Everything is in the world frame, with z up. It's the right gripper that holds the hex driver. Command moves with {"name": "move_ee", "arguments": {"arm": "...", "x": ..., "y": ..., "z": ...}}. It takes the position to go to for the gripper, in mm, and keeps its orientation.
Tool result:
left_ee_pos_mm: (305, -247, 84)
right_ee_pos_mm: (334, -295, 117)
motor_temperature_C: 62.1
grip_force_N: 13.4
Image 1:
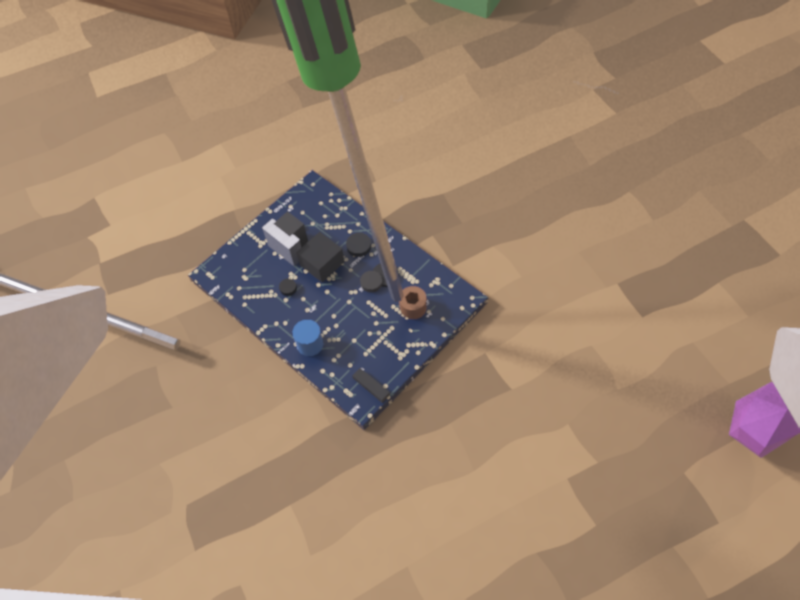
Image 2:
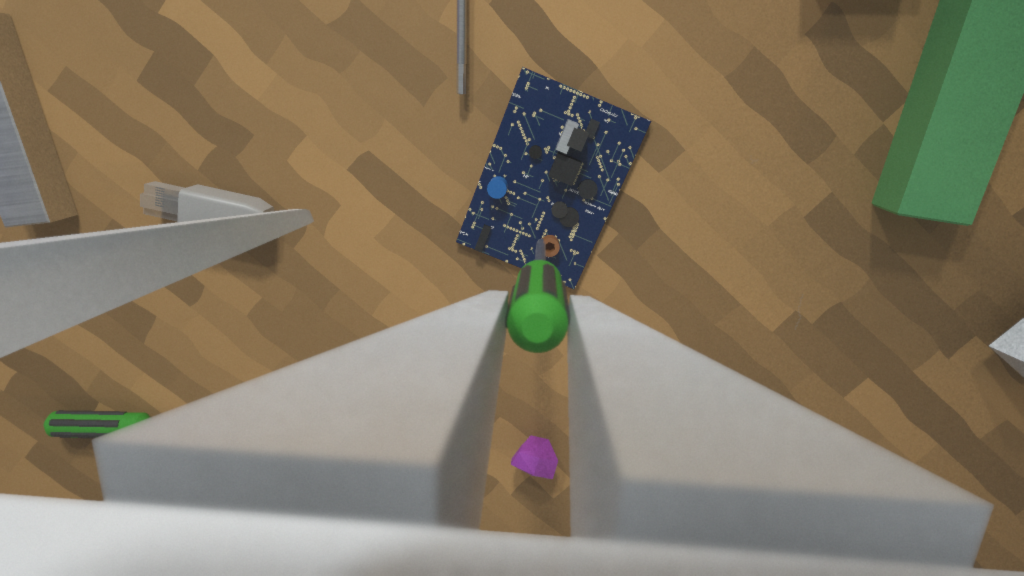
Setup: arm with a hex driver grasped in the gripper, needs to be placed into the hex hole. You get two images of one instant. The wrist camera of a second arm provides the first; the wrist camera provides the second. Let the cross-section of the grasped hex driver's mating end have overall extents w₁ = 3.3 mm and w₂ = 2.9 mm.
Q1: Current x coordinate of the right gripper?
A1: 334
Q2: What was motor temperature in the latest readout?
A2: 62.1 C
